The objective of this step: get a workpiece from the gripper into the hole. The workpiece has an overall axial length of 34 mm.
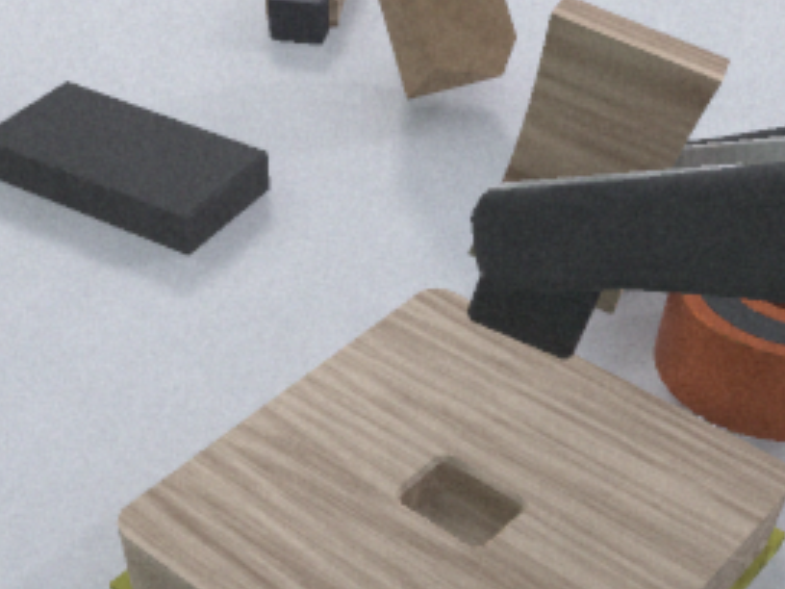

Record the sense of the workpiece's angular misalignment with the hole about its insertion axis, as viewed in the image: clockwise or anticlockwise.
anticlockwise
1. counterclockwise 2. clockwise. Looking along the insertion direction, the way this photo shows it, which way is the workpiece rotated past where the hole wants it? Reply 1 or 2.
1
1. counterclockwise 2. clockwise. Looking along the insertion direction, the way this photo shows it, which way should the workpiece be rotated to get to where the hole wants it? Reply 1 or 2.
2
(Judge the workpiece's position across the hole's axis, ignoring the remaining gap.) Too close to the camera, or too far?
Too far.
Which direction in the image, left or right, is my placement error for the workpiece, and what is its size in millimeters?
Right, 5 mm
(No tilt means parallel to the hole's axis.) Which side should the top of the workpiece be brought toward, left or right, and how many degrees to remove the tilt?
Left, 12°
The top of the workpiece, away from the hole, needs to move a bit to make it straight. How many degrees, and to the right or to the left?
12° to the left
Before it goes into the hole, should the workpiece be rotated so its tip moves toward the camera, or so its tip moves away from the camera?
It should be rotated so its tip moves away from the camera.
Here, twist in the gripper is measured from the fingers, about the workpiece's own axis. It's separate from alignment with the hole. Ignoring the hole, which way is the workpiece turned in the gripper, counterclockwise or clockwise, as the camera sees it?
It's turned counterclockwise in the gripper.
